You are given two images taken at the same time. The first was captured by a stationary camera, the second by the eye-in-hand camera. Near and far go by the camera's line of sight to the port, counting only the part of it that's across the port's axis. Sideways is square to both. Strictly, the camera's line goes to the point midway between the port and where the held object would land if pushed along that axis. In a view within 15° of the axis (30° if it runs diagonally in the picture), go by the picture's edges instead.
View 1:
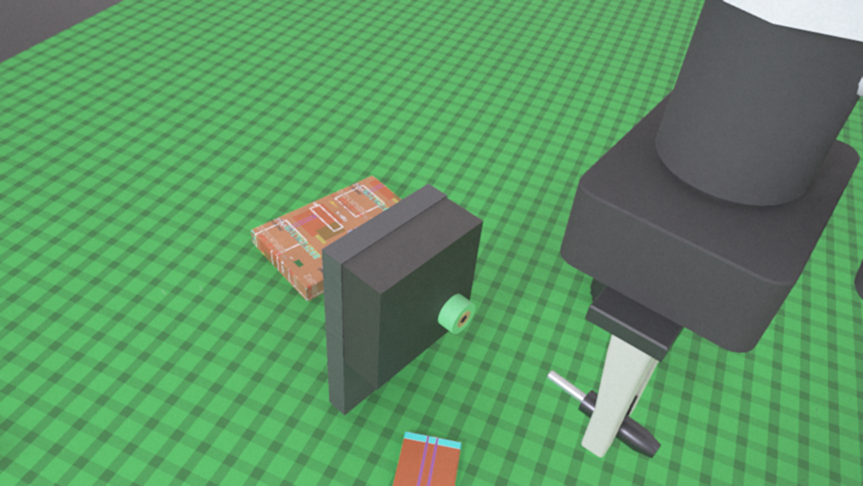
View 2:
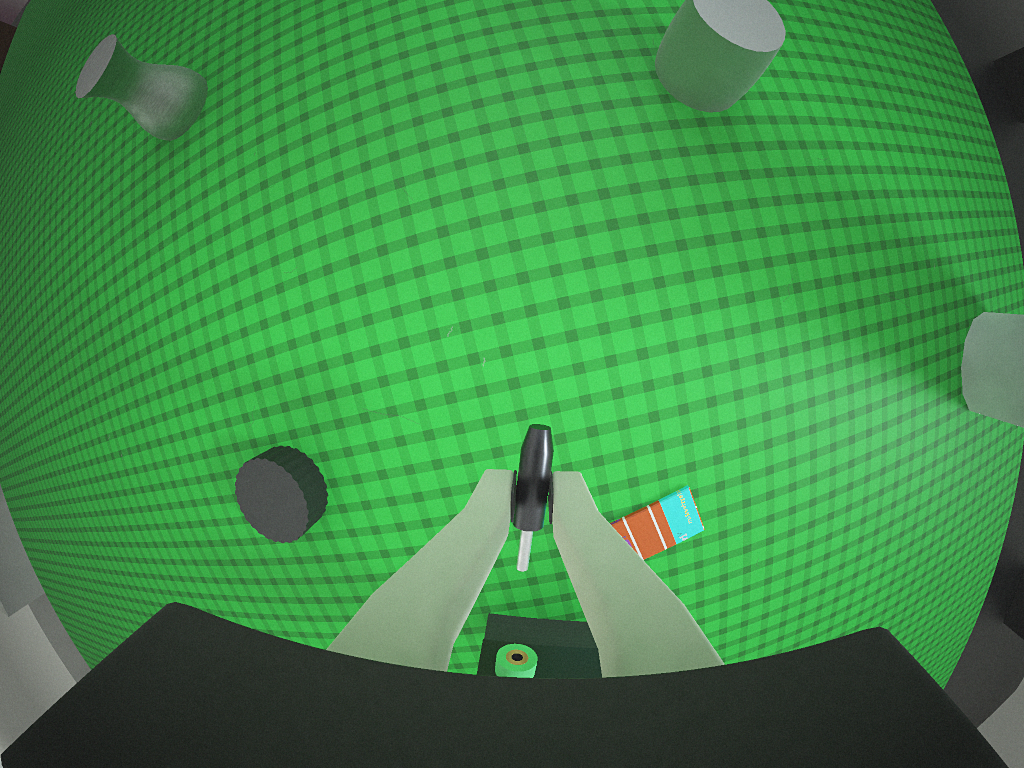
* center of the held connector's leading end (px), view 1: (549, 373)
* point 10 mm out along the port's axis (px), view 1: (481, 331)
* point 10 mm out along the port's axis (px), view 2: (519, 640)
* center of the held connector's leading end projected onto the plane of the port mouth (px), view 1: (468, 314)
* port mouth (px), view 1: (463, 319)
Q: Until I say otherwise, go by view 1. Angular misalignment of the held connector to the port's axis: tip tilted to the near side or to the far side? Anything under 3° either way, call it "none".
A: none
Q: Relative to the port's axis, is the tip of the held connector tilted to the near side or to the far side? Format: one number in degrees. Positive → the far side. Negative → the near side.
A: 0
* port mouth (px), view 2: (517, 657)
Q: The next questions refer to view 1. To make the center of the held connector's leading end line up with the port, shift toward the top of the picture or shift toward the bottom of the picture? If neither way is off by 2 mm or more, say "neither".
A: down
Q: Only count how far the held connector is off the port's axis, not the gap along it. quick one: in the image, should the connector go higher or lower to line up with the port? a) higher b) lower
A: b
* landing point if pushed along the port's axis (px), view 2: (509, 657)
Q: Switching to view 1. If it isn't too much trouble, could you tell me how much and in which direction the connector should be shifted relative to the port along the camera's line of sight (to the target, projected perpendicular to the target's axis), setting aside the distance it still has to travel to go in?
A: 1.4 mm toward the camera
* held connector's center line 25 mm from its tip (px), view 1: (599, 410)
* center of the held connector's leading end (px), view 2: (521, 569)
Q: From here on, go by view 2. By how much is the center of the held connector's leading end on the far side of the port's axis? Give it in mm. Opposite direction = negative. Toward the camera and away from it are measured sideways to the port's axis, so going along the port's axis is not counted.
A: -0.7
